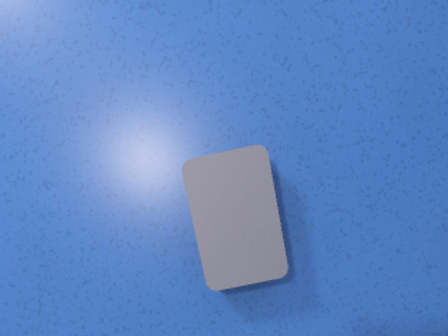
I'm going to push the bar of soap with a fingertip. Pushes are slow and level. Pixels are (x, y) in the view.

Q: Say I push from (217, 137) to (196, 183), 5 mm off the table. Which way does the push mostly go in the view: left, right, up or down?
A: down

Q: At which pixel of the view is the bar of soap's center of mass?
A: (235, 220)

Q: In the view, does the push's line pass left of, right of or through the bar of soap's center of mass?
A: Left of it

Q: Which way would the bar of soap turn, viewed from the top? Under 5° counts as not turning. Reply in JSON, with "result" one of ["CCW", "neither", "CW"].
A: {"result": "CCW"}
